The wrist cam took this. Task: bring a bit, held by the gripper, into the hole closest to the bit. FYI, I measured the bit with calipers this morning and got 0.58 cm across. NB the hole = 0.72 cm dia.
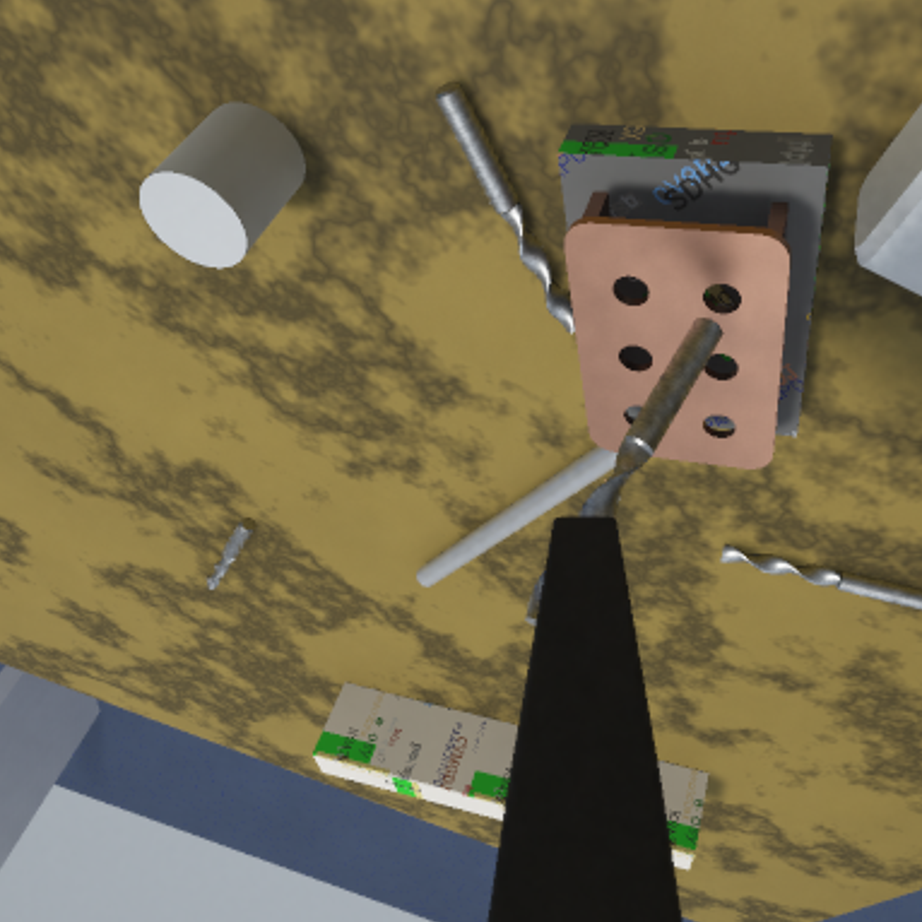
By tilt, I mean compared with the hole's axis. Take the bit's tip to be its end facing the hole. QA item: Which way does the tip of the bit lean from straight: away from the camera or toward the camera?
The tip leans 16° toward the camera.
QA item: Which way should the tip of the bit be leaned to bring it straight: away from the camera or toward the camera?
The tip should be leaned 16° away from the camera.
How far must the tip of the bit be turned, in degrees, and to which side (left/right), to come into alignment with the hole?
15 degrees, left
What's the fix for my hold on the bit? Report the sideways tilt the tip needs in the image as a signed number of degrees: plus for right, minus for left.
-15°
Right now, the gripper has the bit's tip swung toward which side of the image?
Right
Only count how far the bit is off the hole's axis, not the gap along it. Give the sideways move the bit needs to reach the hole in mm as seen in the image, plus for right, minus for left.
+1 mm
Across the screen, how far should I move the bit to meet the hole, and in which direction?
1 mm to the right
